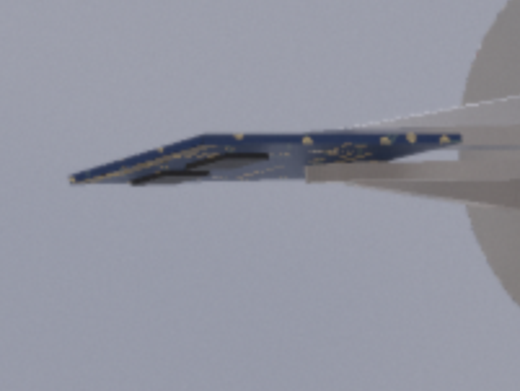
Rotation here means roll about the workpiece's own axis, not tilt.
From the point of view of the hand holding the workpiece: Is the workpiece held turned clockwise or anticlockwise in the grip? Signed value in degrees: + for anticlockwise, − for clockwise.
-7

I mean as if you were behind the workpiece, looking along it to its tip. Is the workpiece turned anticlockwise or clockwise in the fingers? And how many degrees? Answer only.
7° clockwise

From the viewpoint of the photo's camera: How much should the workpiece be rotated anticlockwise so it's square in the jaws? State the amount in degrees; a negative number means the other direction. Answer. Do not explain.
-7

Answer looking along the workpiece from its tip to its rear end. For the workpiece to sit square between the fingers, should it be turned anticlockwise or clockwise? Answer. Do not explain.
clockwise
